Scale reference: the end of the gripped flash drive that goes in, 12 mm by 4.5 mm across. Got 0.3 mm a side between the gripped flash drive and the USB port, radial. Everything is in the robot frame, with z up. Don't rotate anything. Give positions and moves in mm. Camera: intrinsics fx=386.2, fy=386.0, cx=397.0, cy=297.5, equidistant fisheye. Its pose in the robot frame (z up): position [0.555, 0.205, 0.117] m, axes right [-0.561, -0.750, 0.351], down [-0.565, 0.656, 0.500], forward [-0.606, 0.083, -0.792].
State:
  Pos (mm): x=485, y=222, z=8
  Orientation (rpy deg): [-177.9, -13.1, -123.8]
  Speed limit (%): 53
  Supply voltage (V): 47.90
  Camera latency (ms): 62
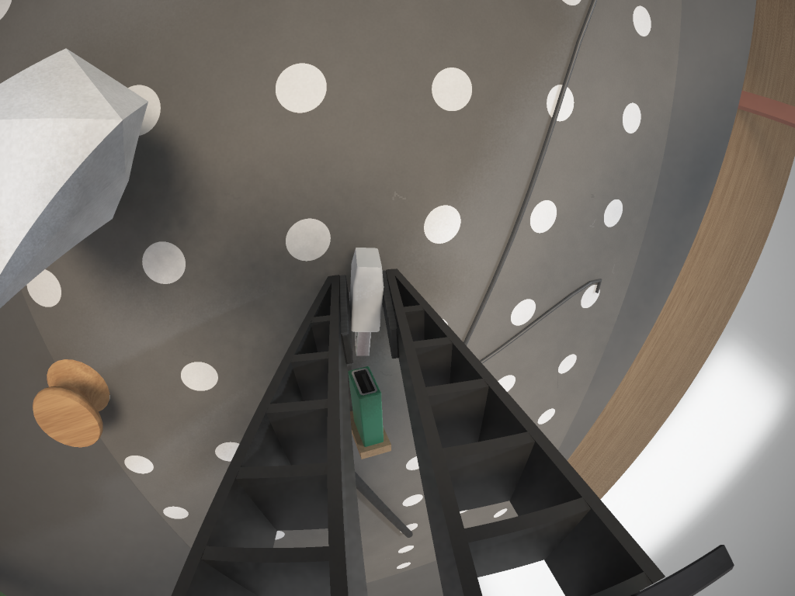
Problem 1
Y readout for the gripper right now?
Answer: 222 mm
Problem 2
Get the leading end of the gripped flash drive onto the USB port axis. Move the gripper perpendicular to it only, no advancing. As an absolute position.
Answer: x=485, y=222, z=8
